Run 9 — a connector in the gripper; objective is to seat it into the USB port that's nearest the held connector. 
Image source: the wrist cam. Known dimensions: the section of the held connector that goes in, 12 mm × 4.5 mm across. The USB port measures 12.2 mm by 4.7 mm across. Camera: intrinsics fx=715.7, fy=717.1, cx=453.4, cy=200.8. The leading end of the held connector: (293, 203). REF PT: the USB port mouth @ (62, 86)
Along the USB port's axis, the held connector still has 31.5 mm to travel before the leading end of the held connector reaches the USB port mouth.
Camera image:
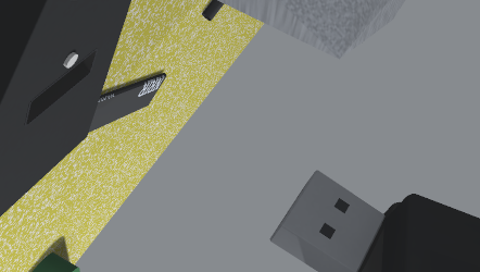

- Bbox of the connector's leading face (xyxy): [268, 168, 317, 241]
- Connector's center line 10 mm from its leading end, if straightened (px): (353, 243)
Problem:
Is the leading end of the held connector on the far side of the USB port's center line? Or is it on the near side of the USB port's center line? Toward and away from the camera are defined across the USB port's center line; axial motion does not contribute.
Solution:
Far side
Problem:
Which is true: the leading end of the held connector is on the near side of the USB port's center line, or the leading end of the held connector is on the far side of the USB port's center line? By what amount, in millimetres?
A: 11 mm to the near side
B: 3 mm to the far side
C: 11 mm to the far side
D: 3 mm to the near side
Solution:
B
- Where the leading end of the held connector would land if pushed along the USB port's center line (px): (86, 68)
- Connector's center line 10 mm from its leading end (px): (353, 243)
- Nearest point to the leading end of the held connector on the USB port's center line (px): (278, 226)
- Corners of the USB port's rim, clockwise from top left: (30, 101), (96, 49), (89, 72), (25, 125)
